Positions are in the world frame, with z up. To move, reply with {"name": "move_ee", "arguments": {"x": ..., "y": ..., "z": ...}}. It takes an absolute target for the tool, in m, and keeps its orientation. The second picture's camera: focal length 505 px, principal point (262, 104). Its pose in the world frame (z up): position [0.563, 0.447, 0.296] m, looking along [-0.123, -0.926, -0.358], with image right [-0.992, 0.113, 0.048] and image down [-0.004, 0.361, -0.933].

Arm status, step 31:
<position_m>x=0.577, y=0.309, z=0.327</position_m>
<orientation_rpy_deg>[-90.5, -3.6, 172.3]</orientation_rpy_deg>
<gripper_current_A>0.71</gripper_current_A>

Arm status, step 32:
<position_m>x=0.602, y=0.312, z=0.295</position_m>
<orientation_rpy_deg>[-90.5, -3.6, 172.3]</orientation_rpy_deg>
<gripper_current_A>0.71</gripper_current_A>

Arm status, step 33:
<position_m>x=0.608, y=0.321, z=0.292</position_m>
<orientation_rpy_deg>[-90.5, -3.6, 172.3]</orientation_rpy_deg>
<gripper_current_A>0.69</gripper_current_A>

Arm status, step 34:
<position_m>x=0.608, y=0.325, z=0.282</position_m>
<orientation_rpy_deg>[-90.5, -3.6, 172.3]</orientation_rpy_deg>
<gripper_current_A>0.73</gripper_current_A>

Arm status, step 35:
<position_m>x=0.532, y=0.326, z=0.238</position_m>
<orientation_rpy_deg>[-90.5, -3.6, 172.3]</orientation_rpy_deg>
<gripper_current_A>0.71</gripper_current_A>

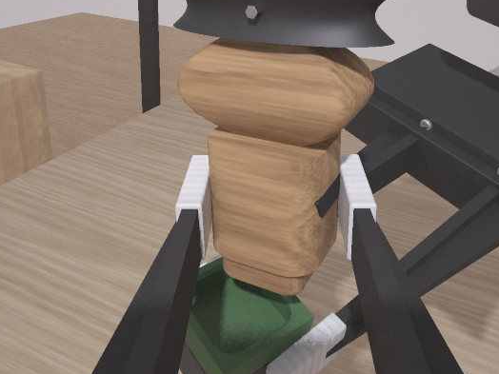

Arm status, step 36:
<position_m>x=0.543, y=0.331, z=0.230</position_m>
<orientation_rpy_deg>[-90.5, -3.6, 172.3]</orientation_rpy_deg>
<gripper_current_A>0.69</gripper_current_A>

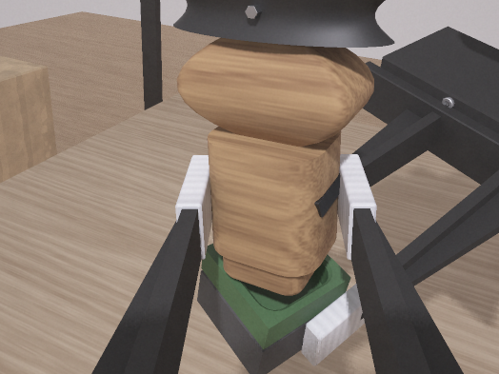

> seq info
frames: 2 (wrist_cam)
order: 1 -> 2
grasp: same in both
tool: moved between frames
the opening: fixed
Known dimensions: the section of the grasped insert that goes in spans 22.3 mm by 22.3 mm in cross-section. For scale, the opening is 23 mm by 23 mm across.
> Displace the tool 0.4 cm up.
{"name": "move_ee", "arguments": {"x": 0.543, "y": 0.331, "z": 0.234}}
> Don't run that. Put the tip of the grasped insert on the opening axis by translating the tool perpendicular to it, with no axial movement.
{"name": "move_ee", "arguments": {"x": 0.542, "y": 0.328, "z": 0.230}}
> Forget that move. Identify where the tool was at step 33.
x=0.608, y=0.321, z=0.292
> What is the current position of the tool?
x=0.543, y=0.331, z=0.230
